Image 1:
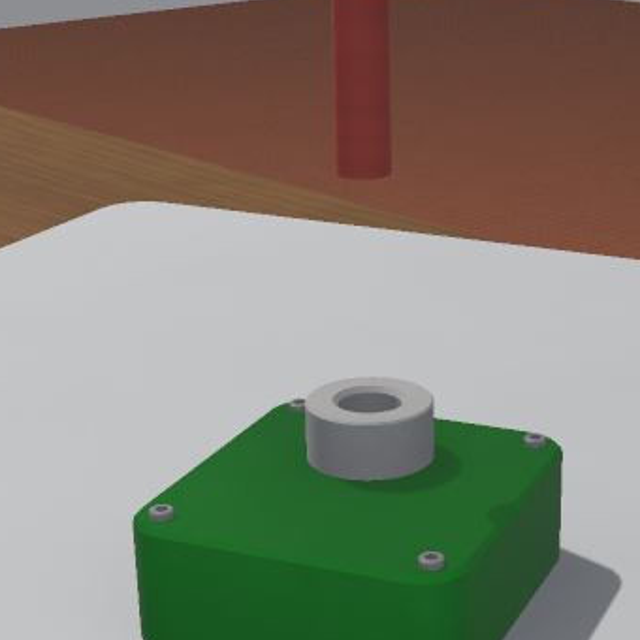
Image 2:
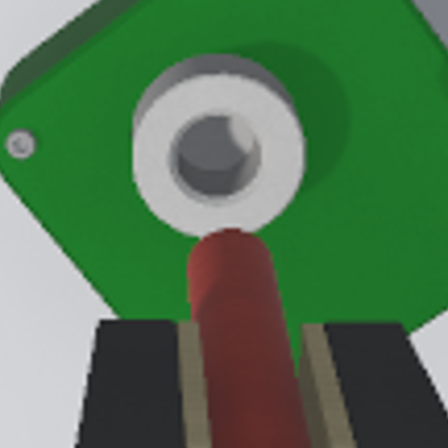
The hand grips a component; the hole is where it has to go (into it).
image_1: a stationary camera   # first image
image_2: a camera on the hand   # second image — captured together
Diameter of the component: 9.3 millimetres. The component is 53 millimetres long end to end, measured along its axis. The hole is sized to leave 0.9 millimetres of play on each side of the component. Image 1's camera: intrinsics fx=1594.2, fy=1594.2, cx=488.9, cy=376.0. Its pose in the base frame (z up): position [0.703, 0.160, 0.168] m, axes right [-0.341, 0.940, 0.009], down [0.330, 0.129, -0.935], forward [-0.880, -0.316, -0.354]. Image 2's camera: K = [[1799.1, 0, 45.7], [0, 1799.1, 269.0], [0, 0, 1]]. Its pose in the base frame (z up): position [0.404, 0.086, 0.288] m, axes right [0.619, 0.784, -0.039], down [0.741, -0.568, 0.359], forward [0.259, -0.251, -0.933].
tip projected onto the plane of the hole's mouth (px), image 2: [212, 157]
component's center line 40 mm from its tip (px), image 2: [254, 431]
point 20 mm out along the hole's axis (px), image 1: [367, 289]

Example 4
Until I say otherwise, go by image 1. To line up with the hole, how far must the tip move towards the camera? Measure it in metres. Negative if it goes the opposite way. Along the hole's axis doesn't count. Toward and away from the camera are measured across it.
0.0007

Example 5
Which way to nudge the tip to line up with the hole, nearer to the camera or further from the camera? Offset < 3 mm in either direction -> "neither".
neither
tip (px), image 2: [230, 268]
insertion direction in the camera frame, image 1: [-0.01, 0.94, 0.35]
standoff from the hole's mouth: 0.0398 m
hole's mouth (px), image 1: [369, 398]

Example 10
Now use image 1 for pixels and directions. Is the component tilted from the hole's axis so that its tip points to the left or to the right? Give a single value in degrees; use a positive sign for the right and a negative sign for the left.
0
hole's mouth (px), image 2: [219, 158]
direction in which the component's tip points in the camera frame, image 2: [0.04, -0.36, 0.93]
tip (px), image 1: [363, 173]
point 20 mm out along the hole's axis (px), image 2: [227, 209]
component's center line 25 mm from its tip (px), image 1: [360, 19]
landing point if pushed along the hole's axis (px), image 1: [368, 397]
